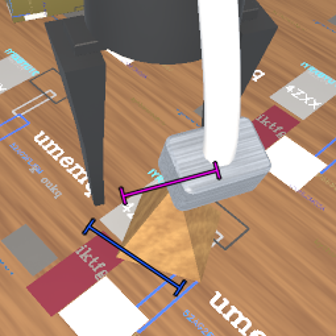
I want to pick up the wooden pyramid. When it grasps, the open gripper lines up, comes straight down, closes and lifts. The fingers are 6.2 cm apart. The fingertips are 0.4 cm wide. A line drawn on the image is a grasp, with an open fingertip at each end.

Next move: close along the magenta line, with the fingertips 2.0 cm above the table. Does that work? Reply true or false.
false
